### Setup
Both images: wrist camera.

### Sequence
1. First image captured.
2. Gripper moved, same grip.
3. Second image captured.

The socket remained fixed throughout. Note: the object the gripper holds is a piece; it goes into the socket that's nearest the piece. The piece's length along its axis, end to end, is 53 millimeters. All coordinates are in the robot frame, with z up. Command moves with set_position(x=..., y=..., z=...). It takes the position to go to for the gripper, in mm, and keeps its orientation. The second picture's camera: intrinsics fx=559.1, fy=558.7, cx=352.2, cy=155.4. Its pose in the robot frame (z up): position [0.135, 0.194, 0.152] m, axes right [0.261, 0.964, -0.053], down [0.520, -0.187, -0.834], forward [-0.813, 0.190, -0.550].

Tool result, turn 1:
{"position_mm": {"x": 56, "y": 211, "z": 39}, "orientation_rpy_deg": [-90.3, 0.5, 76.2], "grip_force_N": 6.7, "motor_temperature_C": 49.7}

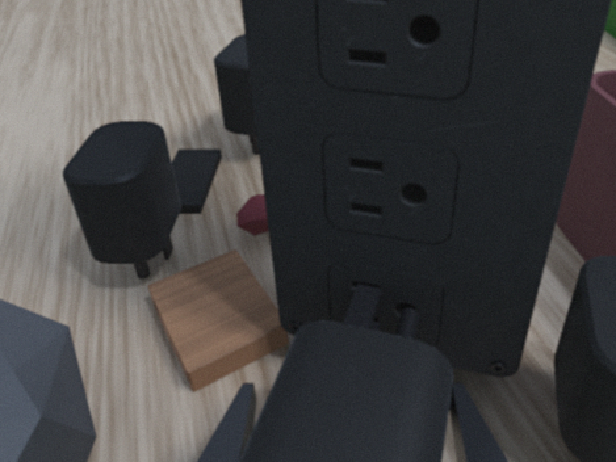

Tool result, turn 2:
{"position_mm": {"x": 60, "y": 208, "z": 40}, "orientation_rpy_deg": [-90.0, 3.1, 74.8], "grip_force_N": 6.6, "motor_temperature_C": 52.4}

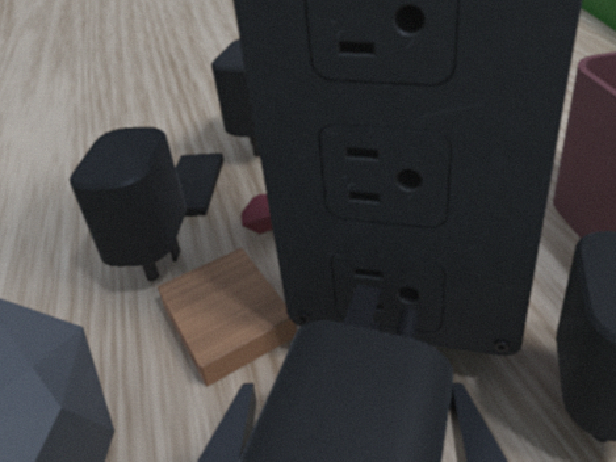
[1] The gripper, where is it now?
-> {"x": 60, "y": 208, "z": 40}

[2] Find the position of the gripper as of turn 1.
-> {"x": 56, "y": 211, "z": 39}

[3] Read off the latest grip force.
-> 6.6 N
